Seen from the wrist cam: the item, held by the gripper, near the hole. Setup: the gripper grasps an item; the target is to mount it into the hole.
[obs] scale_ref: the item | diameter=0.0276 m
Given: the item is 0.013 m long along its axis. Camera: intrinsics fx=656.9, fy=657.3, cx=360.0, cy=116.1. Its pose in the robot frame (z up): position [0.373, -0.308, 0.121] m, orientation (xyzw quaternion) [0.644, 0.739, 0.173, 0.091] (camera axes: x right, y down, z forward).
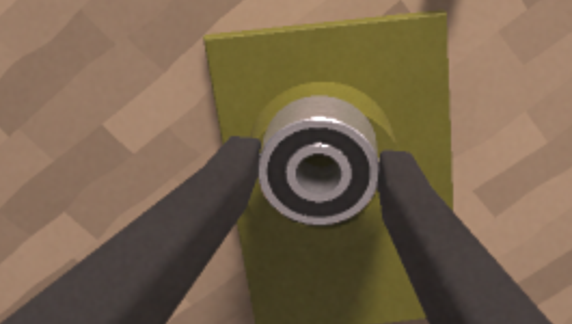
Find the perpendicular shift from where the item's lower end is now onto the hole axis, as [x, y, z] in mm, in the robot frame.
[9.6, 2.4, 0.0]
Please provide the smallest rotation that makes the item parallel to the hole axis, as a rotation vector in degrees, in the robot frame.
[-3, -3, 0]
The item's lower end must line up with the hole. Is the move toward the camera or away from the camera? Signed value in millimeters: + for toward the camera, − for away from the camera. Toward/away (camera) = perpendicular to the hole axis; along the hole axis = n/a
-10
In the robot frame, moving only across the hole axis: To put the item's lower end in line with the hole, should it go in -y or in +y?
+y
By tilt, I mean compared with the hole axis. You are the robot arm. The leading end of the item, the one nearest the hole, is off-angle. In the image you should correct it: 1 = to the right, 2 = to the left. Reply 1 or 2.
2
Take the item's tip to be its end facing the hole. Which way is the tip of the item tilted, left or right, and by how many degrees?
Right, 3.7 degrees
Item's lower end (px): [320, 148]
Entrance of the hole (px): [324, 181]
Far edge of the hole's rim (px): [328, 228]
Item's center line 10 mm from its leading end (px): [319, 167]
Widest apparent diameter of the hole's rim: 110 px
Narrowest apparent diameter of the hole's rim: 97 px
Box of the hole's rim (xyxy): [269, 130, 379, 228]
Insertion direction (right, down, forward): [-0.09, -0.37, 0.92]
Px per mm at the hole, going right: 4.0
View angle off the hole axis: 27.6°
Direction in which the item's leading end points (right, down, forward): [-0.03, -0.41, 0.91]
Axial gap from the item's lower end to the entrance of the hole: 2 mm
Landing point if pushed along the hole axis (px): [320, 145]
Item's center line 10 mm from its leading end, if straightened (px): [321, 166]
